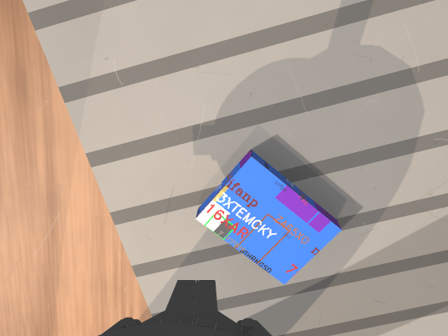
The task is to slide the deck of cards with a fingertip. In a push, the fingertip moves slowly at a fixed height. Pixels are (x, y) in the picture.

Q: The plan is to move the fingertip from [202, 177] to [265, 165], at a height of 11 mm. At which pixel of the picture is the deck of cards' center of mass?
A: [268, 219]

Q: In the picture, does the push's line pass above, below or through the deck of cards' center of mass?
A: Above it

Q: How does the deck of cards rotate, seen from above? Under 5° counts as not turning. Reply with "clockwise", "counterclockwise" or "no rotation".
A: clockwise
